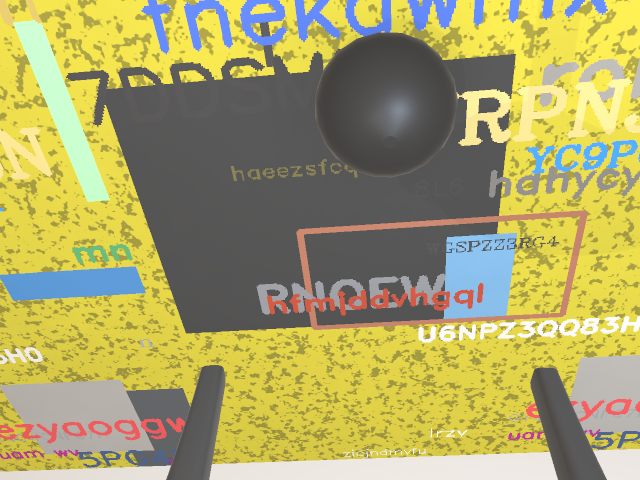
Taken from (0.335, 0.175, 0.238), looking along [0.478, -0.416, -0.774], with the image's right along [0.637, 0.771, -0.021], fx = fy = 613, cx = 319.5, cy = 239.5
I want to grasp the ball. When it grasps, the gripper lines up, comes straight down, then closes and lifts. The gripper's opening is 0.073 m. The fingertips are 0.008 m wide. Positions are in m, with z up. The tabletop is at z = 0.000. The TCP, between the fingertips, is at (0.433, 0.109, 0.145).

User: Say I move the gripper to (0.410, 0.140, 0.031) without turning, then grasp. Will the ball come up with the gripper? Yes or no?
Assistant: No
